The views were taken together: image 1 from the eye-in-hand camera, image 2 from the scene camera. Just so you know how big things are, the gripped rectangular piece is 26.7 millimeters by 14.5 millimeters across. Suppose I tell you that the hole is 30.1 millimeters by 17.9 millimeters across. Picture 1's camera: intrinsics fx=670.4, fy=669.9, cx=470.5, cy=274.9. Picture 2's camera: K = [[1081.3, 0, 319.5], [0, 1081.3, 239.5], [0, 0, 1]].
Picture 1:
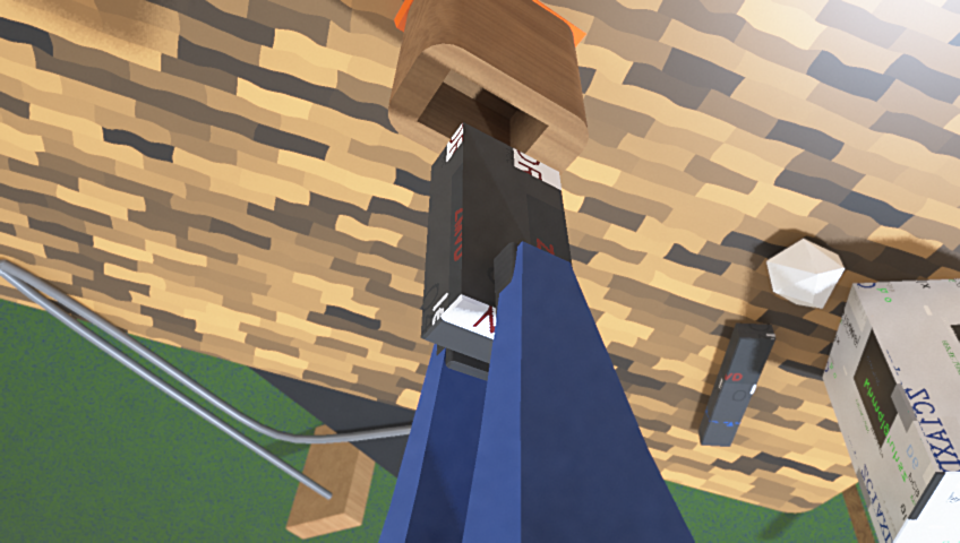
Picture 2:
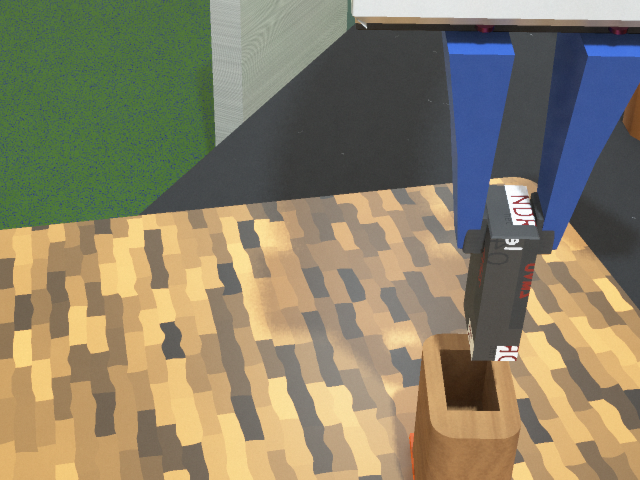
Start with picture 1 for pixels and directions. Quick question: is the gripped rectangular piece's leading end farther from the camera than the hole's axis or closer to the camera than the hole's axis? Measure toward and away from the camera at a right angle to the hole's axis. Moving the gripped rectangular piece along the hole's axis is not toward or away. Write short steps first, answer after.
Picture 1: tip at (495, 167), hole at (482, 123)
Picture 2: tip at (488, 333), hole at (468, 379)
Let g be the gap along the axis, d the offset away from picture 1's camera, and s the offset to the right in picture 1
s ≈ 3.4 mm
In picture 1 it looks 10.2 mm out along the axis: 0.56 g + 0.83 d - 0.01 s = 10.2
In picture 2 it looks 16.1 mm out along the axis: 0.72 g - 0.47 d - 0.5 s = 16.1
Solving: g = 22.8 mm, d = -3.0 mm
Final answer: closer
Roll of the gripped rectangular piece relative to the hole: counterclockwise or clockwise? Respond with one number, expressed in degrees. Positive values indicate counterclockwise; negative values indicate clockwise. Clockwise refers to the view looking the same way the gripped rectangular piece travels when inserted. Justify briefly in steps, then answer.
Across its tip, its midline runs from (448, 144) to (539, 189)
Matched to the hole, that would run from (448, 144) to (539, 189)
So it's rolled about 0°
Final answer: 0
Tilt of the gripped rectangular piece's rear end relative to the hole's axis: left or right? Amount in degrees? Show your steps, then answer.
Tip at (495, 167)
20 mm back along its center line: (497, 225)
If it were straight, that would be at (494, 224)
The difference has a component of 3.0 px right
At about 4.6 px/mm, that's 3.0 / 4.6 = 0.7 mm
Its rear end leans asin(0.7 / 20) = 2° that way, so its tip points left
Final answer: right, 2°
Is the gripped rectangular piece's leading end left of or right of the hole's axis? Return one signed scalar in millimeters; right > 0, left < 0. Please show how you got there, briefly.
Tip at (495, 167), hole at (482, 123)
Gap along the axis ≈ 22.7 mm
Pushed straight in, it lands at (495, 114)
Its miss has a component of 13.0 px right
Scale that way ≈ 3.81 px/mm
Offset = 13.0 / 3.81 = 3.4 mm
Final answer: +3.4
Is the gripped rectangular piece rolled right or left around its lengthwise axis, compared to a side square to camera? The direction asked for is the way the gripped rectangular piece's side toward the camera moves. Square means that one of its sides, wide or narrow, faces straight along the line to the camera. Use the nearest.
right
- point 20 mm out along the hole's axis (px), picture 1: (481, 170)
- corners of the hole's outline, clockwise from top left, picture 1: (451, 69), (548, 125), (510, 170), (416, 121)
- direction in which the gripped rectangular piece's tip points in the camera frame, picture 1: [0.00, -0.74, 0.68]
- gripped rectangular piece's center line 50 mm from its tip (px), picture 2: (508, 215)
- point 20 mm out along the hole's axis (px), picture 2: (474, 336)
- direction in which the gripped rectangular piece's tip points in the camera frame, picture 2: [-0.02, 0.78, 0.63]
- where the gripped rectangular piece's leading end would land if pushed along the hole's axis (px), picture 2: (481, 382)
